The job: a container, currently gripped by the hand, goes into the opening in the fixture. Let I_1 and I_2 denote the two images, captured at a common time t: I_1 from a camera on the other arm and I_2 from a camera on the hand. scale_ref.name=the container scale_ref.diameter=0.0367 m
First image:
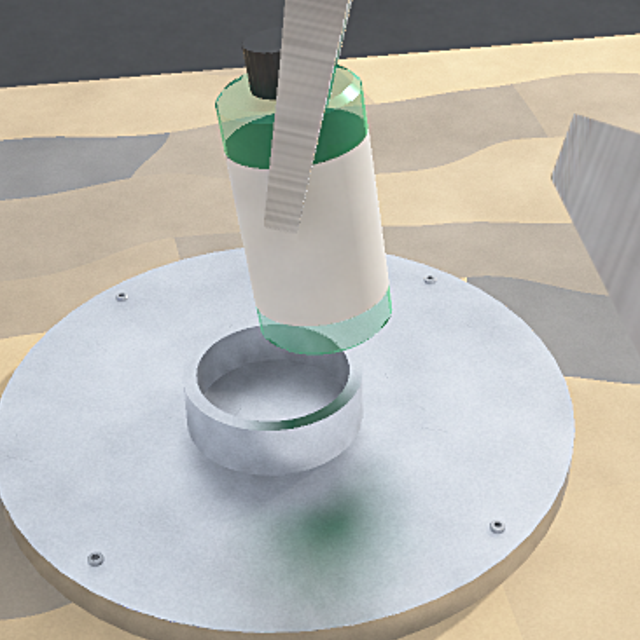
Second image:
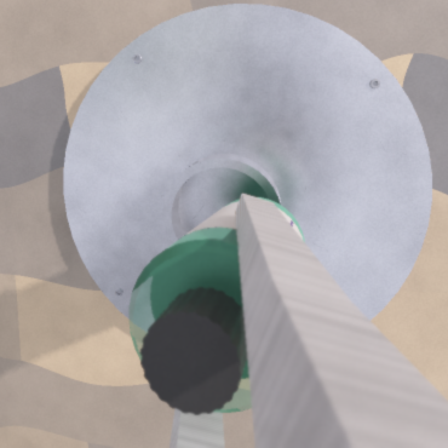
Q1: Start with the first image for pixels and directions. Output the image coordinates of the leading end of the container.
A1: [327, 320]
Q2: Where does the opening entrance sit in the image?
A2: [273, 370]
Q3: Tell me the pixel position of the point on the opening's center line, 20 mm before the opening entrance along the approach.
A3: [270, 313]
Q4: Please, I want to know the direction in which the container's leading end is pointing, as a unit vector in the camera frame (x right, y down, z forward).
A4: [0.11, 0.86, 0.50]
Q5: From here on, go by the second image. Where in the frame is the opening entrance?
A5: [221, 218]
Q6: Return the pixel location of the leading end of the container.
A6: [255, 244]
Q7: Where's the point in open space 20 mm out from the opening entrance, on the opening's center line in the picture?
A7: [215, 233]
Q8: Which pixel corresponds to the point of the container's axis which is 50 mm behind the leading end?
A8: [227, 295]
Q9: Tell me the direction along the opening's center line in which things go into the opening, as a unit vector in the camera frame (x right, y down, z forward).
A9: [0.14, -0.16, 0.98]
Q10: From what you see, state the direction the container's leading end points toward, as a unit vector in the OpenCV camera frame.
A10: [0.25, -0.06, 0.97]
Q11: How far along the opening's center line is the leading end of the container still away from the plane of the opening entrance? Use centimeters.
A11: 1.84 cm
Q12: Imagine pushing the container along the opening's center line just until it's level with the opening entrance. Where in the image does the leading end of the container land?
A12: [256, 229]
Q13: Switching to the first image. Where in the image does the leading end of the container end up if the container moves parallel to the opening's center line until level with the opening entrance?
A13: [327, 372]
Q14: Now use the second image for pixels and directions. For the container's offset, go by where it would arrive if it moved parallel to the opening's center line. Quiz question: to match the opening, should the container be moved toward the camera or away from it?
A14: Toward it
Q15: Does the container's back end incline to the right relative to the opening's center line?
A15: No
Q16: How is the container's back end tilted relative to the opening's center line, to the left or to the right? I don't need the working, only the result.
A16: Left
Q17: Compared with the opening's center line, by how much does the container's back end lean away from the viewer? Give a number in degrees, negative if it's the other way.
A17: -4
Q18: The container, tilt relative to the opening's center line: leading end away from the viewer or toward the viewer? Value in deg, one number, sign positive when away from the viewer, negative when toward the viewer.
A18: +4
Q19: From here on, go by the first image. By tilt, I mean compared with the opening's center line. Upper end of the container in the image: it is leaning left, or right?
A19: left
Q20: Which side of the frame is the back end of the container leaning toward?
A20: Left
